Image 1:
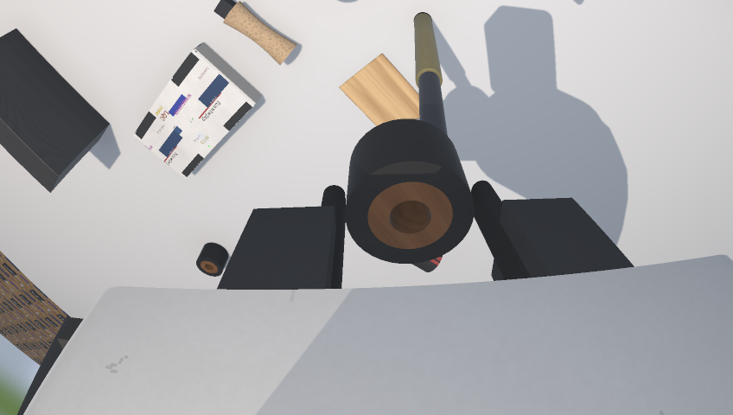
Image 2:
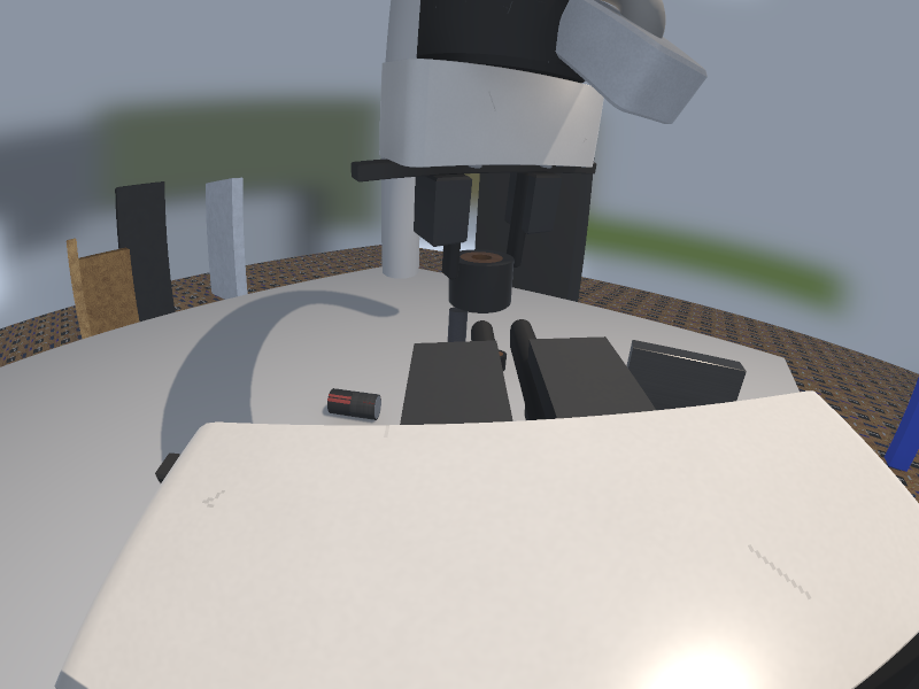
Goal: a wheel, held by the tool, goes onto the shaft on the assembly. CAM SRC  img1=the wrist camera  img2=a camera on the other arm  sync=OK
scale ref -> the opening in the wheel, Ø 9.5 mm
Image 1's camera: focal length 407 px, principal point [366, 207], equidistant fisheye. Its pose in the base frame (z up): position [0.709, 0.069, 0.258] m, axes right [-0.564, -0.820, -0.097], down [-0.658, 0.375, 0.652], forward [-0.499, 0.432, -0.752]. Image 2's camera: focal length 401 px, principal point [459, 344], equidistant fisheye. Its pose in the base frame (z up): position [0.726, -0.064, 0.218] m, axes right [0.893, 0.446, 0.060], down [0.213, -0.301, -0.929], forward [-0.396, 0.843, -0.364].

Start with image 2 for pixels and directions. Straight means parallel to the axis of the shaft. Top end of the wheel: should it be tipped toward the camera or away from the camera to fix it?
away

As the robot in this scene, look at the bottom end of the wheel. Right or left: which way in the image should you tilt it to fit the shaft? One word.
left

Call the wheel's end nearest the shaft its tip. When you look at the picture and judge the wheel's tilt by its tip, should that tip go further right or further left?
The tip should go further left.

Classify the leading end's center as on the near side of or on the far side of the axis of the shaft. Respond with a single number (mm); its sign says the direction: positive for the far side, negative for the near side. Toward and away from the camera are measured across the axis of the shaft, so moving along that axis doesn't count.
1.8

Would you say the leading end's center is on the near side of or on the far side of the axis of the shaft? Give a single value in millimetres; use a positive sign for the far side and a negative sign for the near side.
1.8
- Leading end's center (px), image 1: [404, 167]
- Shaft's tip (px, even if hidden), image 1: [436, 171]
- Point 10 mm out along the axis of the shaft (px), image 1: [437, 193]
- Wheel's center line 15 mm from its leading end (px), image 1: [408, 200]
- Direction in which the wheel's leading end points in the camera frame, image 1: [0.01, -0.60, 0.80]
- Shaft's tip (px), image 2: [458, 309]
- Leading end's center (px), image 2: [479, 301]
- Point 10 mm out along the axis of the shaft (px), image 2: [459, 289]
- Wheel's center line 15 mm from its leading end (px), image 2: [481, 271]
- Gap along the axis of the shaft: 4.0 mm
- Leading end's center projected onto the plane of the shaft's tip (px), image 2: [479, 310]
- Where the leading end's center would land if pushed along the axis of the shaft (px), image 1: [404, 158]
